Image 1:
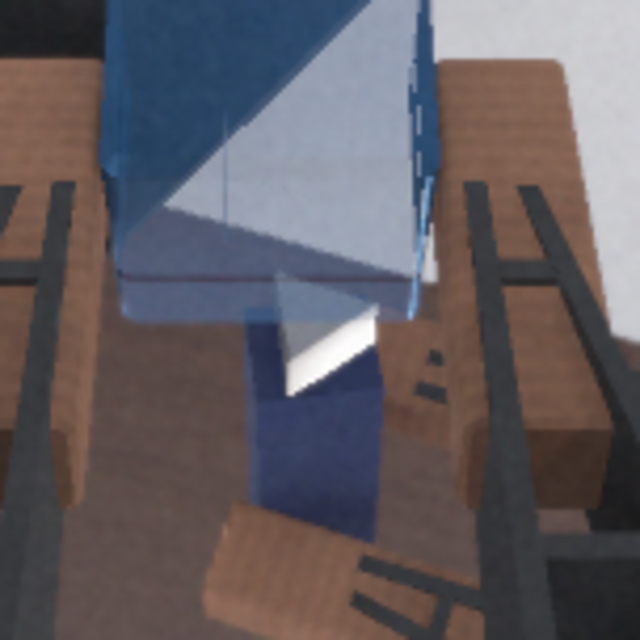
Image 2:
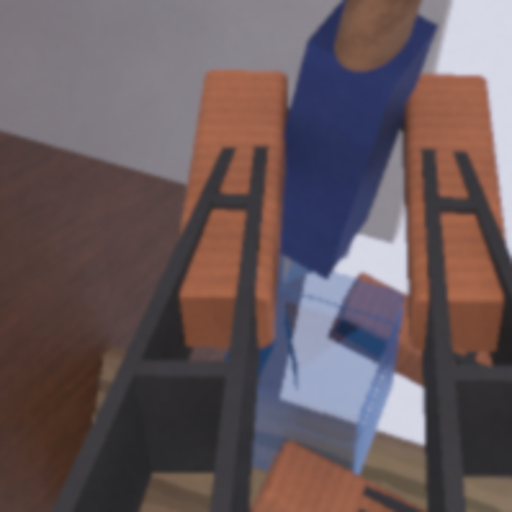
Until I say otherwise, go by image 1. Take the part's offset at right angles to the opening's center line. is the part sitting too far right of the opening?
yes
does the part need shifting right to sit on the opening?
no
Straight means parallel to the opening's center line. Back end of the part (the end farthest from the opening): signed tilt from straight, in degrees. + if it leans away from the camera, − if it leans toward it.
-10°
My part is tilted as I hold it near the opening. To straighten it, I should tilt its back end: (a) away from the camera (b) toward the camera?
a
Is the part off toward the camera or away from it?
away
